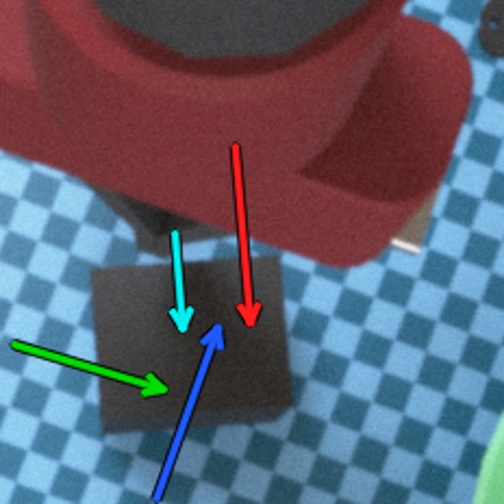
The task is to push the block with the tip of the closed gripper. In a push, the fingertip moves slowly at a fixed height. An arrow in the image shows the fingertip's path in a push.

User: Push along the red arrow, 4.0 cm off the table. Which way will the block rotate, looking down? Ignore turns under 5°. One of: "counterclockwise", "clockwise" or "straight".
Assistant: clockwise
